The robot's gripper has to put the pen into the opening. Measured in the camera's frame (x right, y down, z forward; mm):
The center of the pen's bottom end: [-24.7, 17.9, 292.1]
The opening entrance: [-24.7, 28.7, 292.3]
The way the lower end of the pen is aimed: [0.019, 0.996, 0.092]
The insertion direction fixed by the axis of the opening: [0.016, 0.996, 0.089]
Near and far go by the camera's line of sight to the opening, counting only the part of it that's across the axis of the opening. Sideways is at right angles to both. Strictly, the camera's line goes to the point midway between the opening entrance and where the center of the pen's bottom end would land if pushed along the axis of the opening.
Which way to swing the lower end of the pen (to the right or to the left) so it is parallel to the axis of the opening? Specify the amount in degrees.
0°
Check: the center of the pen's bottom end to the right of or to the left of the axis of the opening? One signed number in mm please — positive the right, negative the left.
0
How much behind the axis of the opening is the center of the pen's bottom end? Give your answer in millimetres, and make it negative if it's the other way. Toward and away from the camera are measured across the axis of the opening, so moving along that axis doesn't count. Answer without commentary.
1
